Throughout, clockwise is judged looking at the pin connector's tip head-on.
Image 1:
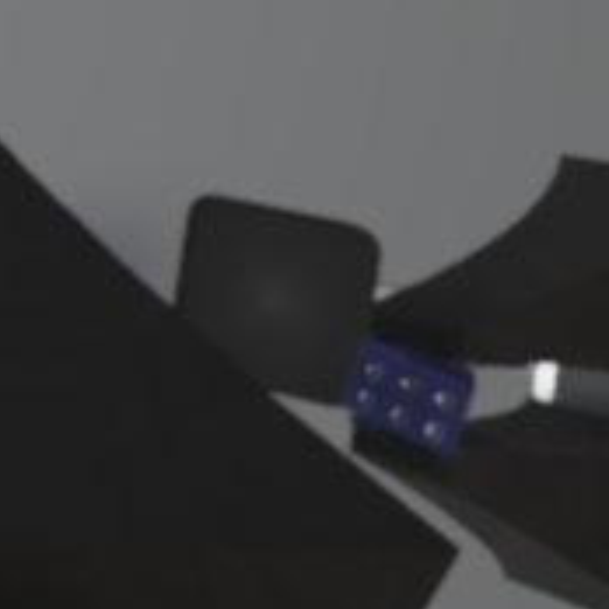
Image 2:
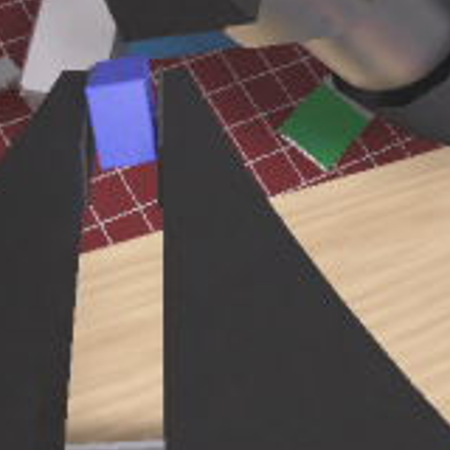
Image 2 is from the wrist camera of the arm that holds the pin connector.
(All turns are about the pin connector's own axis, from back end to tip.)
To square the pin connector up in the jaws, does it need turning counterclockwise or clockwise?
counterclockwise
